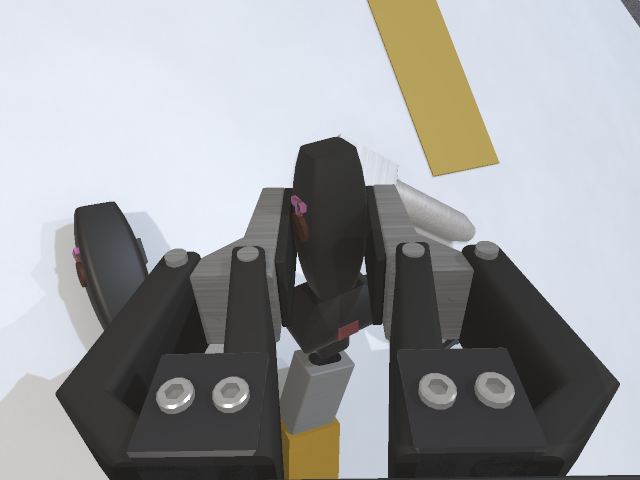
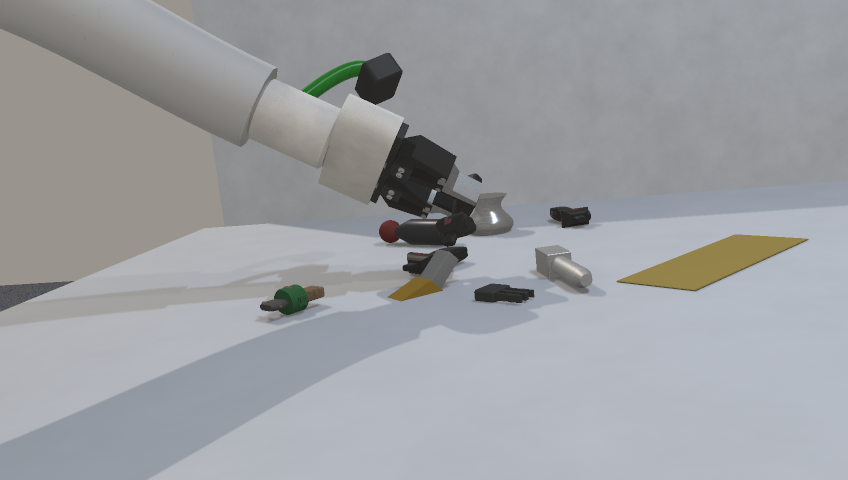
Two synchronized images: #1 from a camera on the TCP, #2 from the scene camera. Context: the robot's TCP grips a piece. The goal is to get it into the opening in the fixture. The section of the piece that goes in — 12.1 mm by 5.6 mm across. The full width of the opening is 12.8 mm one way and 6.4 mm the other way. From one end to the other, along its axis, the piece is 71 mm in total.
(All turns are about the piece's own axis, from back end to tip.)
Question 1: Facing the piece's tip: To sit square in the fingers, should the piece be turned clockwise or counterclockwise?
counterclockwise
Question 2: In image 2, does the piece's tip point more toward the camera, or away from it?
toward
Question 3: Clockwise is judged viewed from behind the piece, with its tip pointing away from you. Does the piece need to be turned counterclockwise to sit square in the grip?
no
